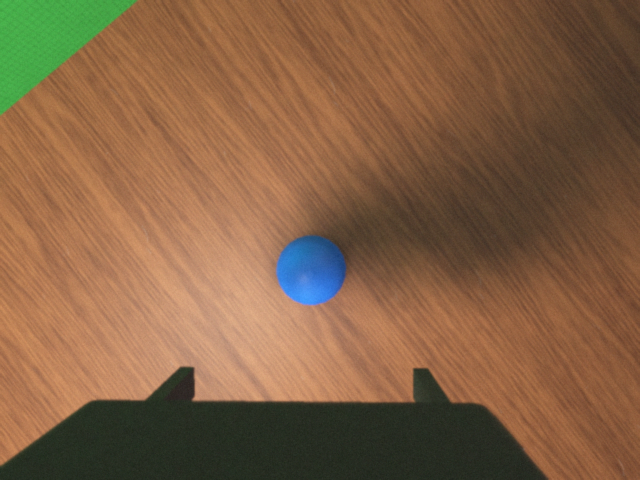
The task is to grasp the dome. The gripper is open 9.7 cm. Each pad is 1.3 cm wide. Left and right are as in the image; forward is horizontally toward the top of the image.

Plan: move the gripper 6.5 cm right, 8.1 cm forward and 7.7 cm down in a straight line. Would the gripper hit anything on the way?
No
